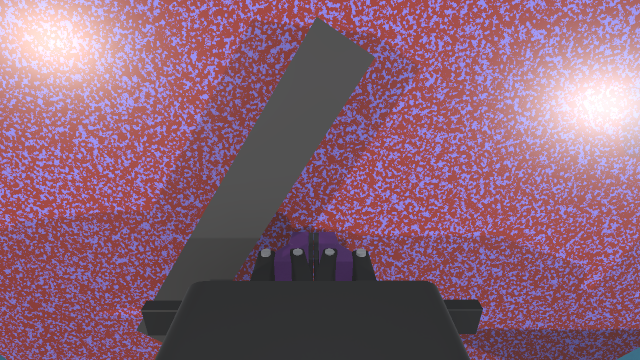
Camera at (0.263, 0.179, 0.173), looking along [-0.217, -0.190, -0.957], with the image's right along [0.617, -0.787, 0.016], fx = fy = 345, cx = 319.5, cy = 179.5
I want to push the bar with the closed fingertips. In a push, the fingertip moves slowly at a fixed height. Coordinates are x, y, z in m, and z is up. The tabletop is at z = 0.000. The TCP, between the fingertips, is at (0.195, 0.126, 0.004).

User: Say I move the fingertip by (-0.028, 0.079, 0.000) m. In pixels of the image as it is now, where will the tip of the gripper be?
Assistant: (158, 197)

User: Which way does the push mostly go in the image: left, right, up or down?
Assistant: left

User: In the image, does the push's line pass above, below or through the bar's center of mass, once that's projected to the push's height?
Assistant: Below it

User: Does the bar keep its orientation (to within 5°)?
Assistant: No
